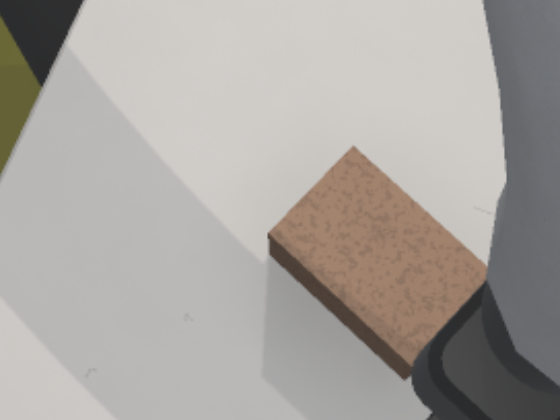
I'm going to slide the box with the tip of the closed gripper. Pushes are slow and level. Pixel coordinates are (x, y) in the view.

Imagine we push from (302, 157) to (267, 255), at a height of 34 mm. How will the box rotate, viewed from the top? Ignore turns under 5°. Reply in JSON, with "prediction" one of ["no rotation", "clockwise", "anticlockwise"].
{"prediction": "anticlockwise"}
